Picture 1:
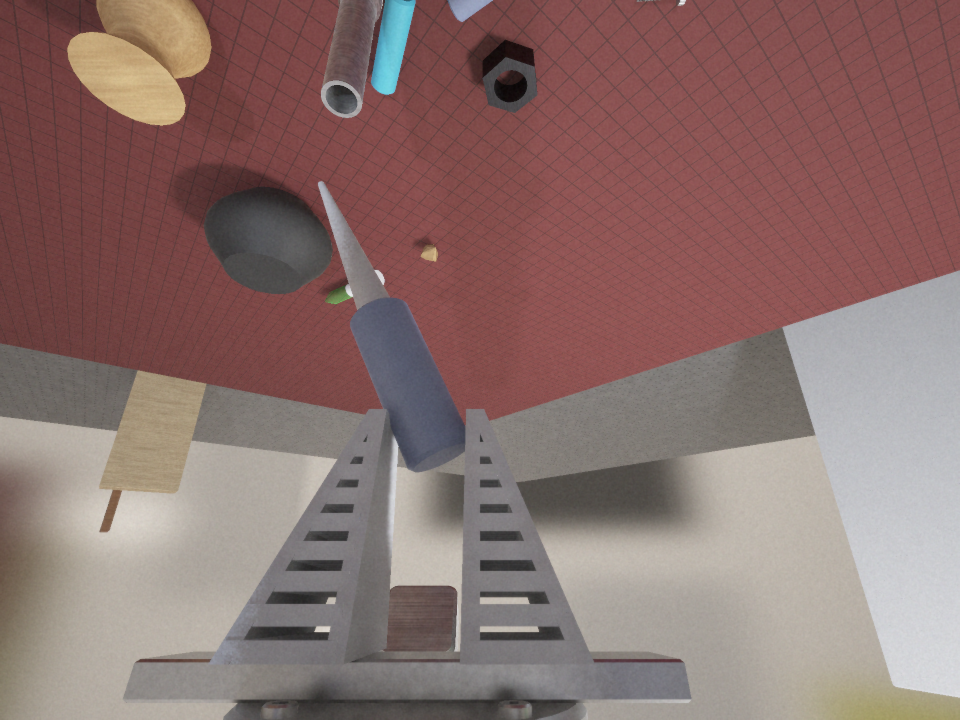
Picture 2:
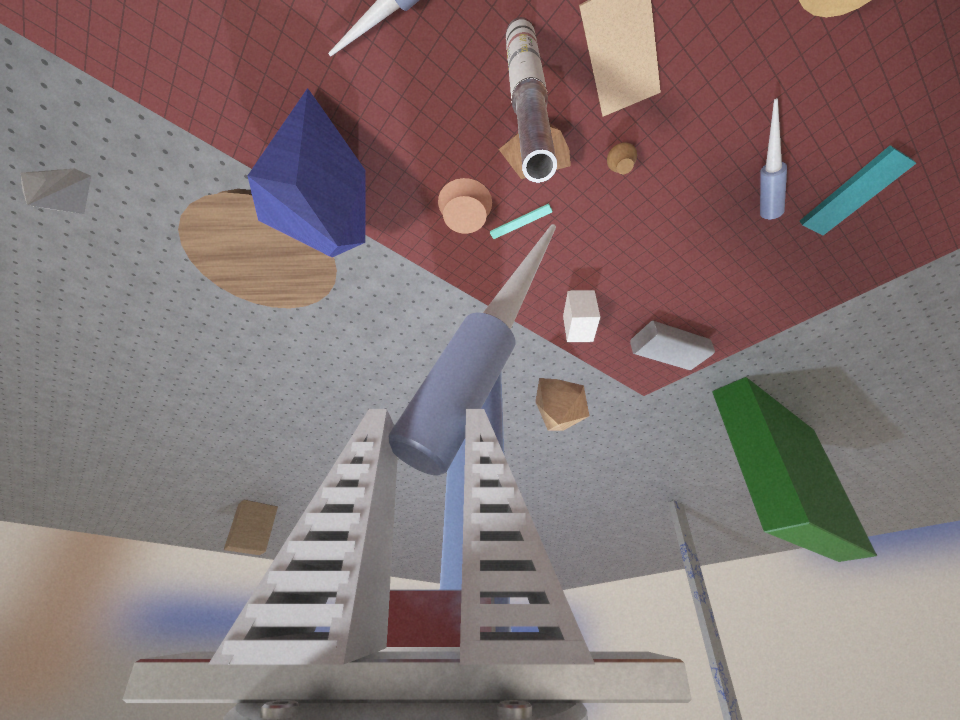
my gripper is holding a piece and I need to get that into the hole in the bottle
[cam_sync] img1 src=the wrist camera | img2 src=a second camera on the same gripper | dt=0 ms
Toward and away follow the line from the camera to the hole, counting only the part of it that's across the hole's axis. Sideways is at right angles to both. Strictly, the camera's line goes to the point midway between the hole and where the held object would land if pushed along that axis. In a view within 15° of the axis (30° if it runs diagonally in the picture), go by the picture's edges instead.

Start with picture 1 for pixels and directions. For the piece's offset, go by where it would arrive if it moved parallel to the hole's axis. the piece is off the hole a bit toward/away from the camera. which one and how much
away, 1 mm
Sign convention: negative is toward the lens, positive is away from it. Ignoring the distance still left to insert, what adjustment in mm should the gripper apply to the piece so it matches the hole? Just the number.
-1
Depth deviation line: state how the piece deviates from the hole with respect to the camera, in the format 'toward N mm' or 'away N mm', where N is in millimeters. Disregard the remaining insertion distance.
away 1 mm
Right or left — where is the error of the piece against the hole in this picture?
Left
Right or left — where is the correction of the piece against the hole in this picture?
Right
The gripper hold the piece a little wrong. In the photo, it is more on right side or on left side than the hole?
Left side
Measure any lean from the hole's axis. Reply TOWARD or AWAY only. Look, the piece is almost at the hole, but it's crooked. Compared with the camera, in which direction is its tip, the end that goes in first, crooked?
AWAY
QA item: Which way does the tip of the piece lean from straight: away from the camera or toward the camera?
The tip leans 12° away from the camera.
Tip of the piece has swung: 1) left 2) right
1
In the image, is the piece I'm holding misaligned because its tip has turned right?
No
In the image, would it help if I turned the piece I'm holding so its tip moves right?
Yes
